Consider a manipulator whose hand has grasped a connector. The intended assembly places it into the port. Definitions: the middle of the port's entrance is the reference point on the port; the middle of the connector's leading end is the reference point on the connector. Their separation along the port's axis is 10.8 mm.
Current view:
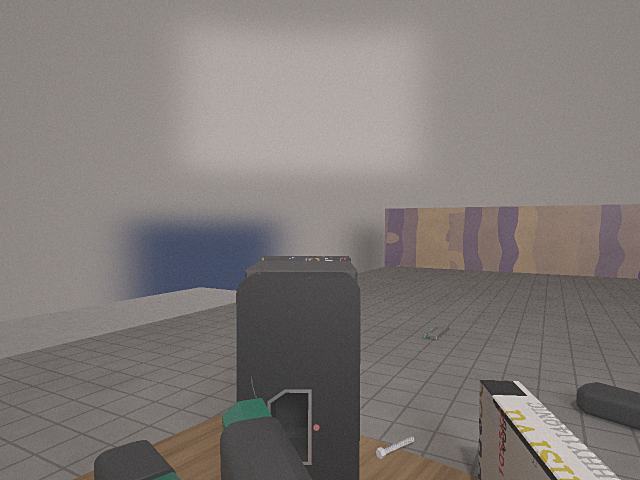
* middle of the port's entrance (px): (289, 427)
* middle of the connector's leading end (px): (242, 437)
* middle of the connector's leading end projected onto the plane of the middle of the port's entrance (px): (248, 421)
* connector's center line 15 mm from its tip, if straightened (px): (233, 464)
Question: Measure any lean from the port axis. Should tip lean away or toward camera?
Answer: toward
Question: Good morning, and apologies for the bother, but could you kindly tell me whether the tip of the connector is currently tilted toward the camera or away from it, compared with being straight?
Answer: Away
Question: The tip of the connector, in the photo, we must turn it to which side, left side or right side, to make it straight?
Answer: right
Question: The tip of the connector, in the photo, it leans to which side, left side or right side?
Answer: left
